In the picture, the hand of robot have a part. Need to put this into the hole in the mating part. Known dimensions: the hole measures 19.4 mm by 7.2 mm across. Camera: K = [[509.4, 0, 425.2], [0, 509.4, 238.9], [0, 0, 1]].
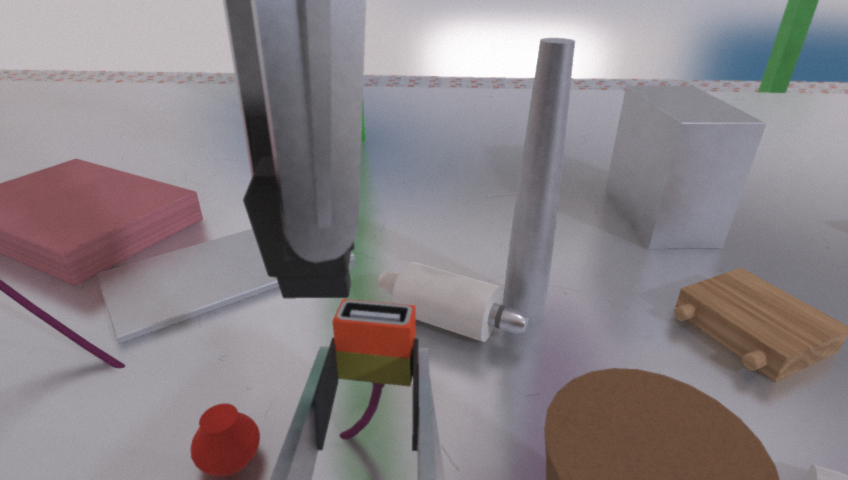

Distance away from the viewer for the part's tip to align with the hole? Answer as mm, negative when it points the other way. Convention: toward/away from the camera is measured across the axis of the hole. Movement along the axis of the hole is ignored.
1.2
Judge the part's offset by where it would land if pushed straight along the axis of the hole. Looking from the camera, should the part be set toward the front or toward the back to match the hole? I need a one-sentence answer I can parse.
It should be set toward the back.
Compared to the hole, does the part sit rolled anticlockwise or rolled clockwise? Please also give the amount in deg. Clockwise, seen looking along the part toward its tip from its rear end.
Anticlockwise, 7.6°
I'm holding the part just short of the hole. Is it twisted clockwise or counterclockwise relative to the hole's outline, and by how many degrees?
Counterclockwise, 7.6 degrees.
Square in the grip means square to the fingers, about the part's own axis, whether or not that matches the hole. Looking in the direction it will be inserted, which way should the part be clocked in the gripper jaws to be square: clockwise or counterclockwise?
Counterclockwise
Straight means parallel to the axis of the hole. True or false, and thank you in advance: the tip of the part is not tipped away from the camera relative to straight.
False
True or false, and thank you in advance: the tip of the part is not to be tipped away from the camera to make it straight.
True
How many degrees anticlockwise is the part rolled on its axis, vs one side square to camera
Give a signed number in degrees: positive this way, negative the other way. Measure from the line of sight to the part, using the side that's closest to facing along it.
-18.9
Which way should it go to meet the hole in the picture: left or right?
Right
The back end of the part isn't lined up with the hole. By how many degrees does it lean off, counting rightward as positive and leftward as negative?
-3.7°
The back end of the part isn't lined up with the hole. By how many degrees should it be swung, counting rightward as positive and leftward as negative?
+3.7°
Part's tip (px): (317, 289)
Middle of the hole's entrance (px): (374, 312)
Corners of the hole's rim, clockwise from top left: (346, 302), (408, 307), (404, 322), (340, 316)
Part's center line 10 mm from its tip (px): (311, 265)
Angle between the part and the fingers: 22.2°
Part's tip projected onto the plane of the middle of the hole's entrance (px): (321, 320)
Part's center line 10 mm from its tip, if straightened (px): (313, 259)
